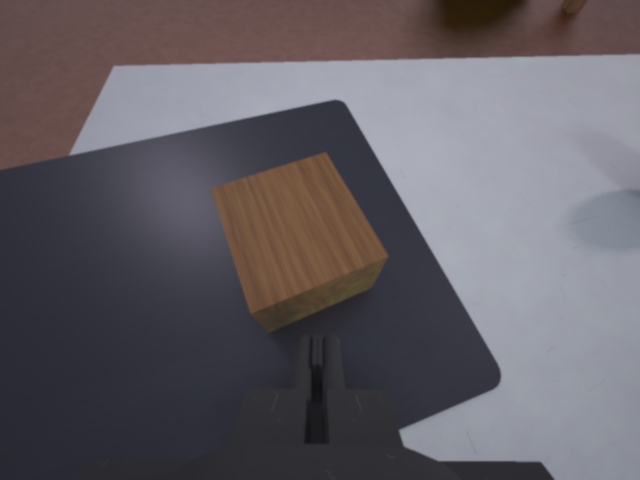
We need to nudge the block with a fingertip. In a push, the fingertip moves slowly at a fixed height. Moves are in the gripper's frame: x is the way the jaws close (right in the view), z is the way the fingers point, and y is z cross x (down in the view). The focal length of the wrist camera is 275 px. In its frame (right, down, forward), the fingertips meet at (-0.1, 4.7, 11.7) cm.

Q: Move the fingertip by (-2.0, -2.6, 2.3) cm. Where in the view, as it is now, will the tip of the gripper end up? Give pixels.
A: (277, 272)

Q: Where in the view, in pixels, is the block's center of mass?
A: (297, 241)

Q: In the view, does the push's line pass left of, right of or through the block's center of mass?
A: Left of it

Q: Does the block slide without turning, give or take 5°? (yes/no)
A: no

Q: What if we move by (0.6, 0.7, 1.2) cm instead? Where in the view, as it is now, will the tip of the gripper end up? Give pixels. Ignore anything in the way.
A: (329, 347)
